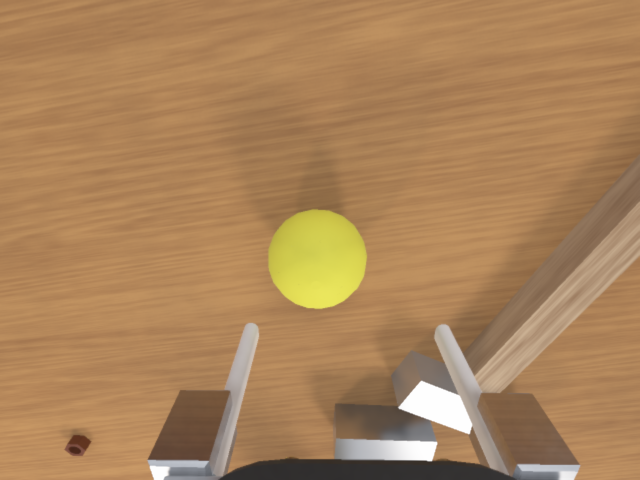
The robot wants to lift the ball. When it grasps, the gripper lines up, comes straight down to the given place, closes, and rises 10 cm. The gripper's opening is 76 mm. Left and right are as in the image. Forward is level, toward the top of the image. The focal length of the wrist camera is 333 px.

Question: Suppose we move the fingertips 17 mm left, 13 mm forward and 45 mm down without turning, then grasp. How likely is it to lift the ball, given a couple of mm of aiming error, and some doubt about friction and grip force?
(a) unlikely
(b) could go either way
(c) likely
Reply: c

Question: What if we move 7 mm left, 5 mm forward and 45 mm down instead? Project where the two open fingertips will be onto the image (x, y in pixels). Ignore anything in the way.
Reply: (260, 267) and (397, 268)

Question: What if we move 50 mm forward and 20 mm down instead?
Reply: (258, 205) and (437, 206)

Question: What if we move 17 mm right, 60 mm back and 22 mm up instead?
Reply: (297, 467) and (466, 469)

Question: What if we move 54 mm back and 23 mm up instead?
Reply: (259, 460) and (431, 462)
